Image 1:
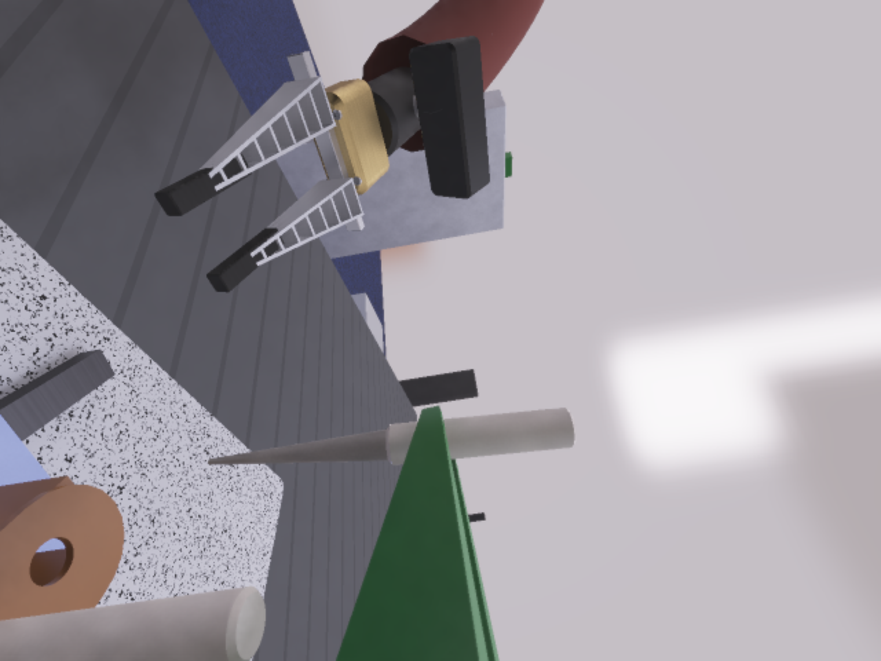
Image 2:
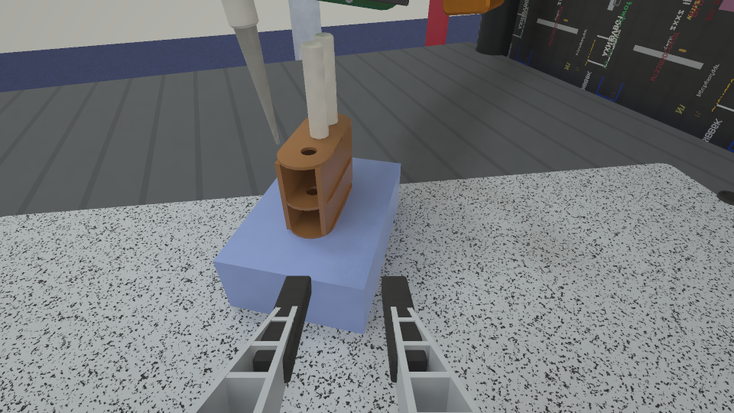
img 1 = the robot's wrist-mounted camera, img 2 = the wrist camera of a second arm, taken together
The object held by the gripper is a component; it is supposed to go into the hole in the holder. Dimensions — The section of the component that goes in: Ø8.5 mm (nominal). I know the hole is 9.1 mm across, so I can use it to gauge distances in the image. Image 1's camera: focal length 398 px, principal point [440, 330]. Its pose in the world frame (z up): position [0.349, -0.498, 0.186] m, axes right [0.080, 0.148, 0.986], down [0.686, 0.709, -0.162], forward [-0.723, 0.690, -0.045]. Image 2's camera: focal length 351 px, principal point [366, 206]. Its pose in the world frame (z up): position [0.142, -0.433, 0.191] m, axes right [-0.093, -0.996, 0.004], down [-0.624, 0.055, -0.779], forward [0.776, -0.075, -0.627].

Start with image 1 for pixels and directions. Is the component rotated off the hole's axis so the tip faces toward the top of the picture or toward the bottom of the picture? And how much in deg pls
Up, 3°
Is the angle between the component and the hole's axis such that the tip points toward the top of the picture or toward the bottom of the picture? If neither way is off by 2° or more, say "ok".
Up
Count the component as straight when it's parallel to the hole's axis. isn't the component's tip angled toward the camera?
yes
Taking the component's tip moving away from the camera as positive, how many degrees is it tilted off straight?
-5°
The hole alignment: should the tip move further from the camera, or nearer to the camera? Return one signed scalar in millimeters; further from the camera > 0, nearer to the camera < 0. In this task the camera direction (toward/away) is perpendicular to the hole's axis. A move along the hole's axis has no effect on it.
-22
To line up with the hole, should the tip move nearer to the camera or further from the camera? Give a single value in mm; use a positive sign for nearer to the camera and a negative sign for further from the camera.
22
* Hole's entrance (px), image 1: [52, 561]
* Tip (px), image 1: [209, 461]
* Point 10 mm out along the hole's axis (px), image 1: [97, 554]
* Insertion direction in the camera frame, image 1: [-0.99, 0.16, 0.05]
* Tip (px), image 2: [278, 143]
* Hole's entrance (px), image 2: [308, 151]
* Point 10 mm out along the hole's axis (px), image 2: [307, 134]
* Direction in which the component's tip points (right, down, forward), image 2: [0.09, 0.77, 0.63]
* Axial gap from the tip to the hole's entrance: 19 mm
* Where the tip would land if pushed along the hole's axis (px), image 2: [284, 178]
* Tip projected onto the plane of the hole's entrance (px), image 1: [143, 472]
